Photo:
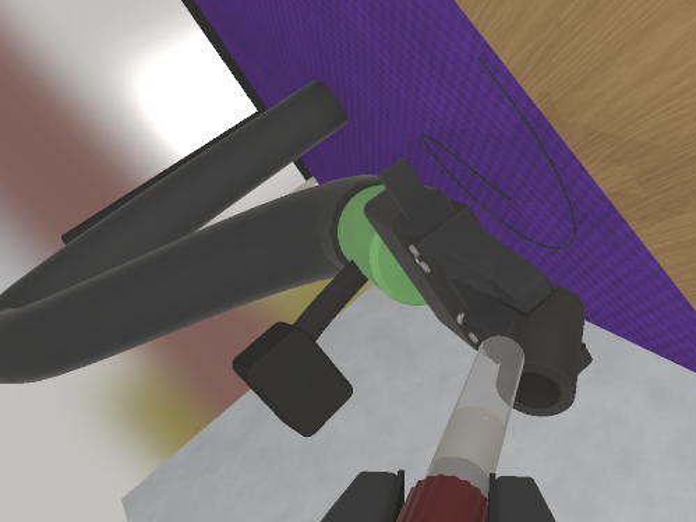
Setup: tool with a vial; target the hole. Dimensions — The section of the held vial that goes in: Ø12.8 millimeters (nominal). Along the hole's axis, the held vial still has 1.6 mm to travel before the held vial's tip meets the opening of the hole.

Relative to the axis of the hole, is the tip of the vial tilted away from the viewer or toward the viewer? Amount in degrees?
away, 15°

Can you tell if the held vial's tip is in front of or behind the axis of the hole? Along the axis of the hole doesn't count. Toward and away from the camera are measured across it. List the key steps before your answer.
Tip at (501, 354), hole at (534, 391)
Gap along the axis ≈ 1.6 mm
Pushed straight in, it lands at (502, 350)
Its miss has a component of 31.7 px toward the viewer
Scale that way ≈ 2.42 px/mm
Offset = 31.7 / 2.42 = 13.1 mm
So: in front

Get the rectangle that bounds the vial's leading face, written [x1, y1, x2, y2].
[481, 336, 522, 373]

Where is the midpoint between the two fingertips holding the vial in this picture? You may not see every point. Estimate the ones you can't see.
(446, 498)

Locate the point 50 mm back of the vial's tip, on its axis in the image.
(454, 492)

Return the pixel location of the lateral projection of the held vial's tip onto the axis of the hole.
(533, 395)
